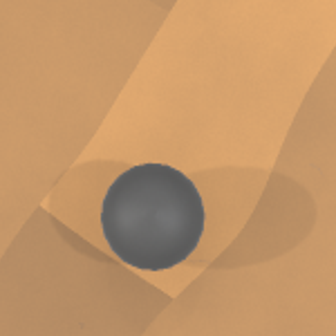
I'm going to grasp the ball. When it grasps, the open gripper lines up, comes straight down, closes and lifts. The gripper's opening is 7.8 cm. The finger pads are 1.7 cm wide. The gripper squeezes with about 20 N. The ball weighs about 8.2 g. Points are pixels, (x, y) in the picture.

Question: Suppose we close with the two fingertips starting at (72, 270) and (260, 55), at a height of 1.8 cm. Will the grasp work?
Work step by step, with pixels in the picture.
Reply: Way in: clear.
The fingers overlap it by 1.2 cm from their tips.
Width at the pads: 2.8 cm
Once gripped, the pads press on it about 10° from head-on.
Weight: about 8.2 g
Center of mass: (152, 217), 0.6 cm horizontally from the middle of where it's gripped
The pads can hold that.
Answer: Yes
